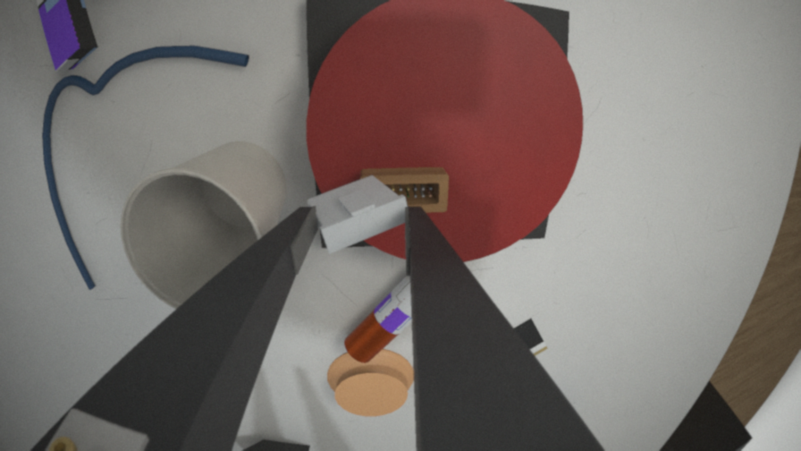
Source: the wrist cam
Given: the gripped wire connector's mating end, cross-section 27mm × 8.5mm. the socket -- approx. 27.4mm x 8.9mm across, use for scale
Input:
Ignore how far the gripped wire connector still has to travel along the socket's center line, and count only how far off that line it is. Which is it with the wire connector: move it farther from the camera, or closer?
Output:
Move it farther from the camera, 2.6 mm.
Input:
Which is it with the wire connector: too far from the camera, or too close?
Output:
Too close to the camera, 2.6 mm.
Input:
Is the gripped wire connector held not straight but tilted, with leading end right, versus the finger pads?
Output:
No
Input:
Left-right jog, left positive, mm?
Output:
-23.9 mm
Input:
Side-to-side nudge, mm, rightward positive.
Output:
23.9 mm
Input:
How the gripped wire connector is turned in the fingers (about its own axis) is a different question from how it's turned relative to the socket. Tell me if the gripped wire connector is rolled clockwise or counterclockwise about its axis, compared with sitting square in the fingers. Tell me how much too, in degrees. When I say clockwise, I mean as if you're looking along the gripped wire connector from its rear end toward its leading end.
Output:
Counterclockwise, 12°
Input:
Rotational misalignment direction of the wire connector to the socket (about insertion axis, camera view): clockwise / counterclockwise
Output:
counterclockwise
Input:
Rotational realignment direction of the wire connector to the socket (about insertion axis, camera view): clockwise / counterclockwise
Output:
clockwise
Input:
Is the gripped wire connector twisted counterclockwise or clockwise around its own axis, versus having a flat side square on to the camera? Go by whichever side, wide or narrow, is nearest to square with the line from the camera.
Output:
Clockwise
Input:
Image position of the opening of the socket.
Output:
[404, 194]
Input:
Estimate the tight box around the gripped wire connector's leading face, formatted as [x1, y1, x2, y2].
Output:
[306, 174, 377, 219]
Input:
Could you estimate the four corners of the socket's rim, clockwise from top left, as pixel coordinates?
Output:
[369, 184], [439, 182], [438, 203], [370, 206]
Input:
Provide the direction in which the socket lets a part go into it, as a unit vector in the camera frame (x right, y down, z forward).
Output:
[-0.09, -0.44, 0.90]
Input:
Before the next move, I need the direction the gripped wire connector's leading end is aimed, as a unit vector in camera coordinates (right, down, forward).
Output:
[-0.42, -0.40, 0.81]
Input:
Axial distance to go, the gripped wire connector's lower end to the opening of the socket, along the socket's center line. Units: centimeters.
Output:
0.55 cm
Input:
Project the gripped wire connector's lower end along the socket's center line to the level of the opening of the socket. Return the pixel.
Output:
[343, 191]
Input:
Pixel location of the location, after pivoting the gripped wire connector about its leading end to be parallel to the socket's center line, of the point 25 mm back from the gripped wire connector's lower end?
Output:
[338, 225]
